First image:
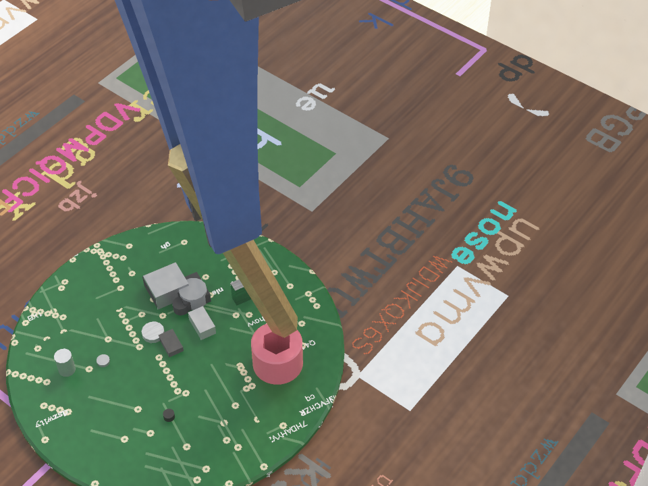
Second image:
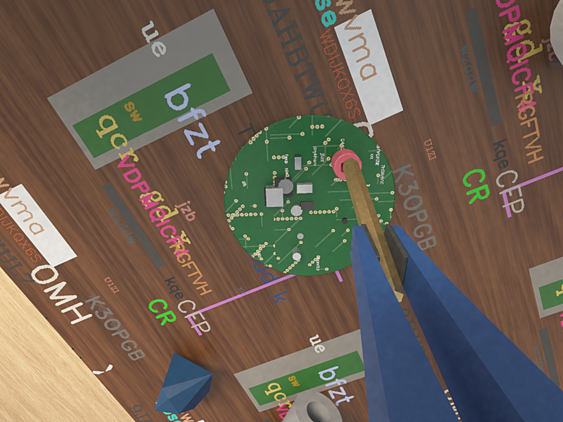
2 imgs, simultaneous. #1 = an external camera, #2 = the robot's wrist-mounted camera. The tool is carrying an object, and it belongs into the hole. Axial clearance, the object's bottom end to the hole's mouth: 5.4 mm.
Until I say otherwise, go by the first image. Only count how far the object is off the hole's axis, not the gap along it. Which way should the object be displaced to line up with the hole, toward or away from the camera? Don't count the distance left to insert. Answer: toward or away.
toward
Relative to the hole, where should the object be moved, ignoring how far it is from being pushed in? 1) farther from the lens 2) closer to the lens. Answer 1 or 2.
2
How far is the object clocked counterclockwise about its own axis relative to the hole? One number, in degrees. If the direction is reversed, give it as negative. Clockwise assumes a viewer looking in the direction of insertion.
-2
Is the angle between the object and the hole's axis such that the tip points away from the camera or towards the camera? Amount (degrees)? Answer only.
7° away
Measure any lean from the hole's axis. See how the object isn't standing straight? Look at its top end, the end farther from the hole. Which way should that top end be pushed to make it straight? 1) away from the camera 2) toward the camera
1
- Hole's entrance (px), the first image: [276, 341]
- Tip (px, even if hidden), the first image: [285, 325]
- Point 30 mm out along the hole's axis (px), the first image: [272, 273]
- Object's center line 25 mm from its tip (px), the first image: [258, 280]
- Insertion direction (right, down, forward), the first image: [0.00, 0.63, 0.77]
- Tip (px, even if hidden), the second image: [350, 164]
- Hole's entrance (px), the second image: [348, 167]
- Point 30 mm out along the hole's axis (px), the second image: [360, 186]
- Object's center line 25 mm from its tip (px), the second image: [359, 194]
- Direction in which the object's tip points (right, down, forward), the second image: [-0.01, -0.61, 0.79]
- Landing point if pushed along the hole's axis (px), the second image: [348, 161]
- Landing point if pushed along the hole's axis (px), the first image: [286, 337]
